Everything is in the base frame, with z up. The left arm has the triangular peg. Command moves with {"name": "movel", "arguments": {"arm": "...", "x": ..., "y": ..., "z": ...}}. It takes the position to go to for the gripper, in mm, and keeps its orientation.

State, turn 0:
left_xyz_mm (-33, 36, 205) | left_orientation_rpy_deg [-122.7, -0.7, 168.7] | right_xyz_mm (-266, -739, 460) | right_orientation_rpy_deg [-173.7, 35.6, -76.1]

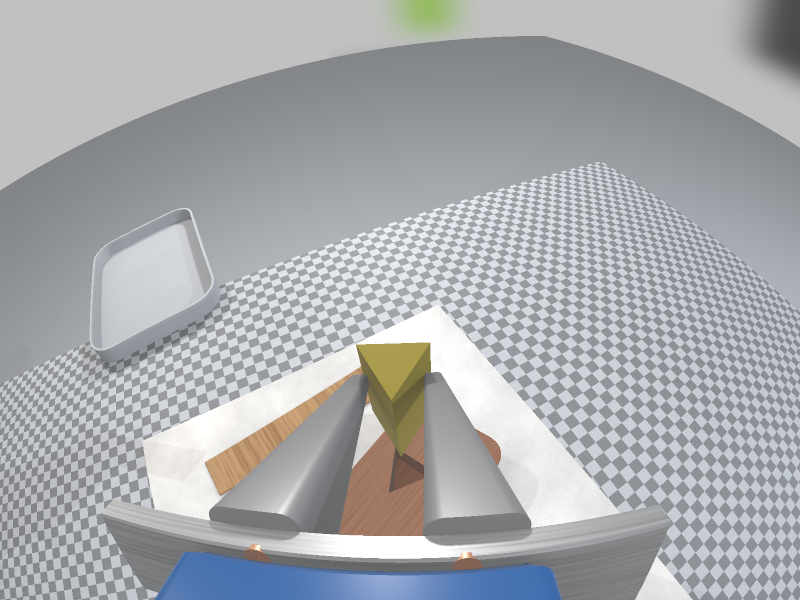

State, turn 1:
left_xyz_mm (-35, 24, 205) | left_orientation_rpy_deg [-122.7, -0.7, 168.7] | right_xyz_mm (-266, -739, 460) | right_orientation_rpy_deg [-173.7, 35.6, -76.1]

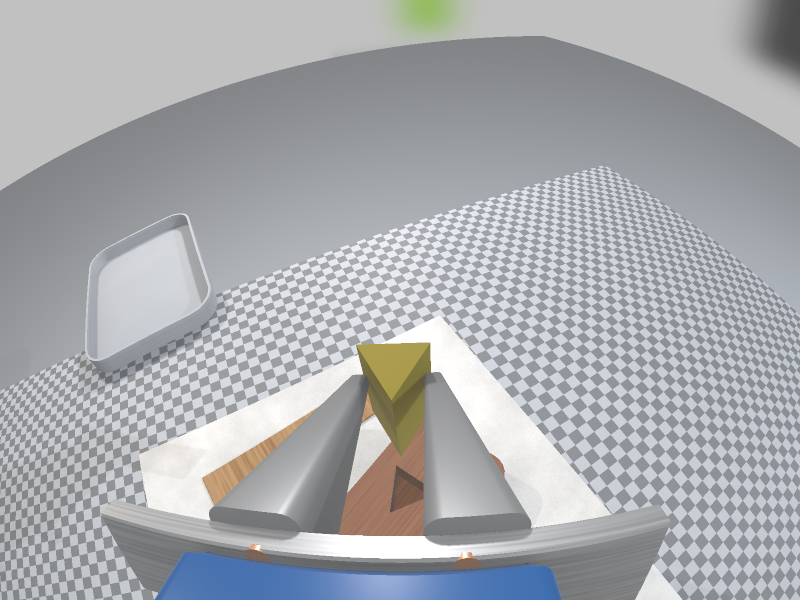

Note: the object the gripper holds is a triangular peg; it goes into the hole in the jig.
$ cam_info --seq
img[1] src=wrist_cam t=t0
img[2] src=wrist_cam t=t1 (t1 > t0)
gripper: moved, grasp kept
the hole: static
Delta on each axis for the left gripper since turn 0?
(-2, -12, 0)

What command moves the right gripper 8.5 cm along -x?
{"name": "movel", "arguments": {"arm": "right", "x": -351, "y": -739, "z": 460}}
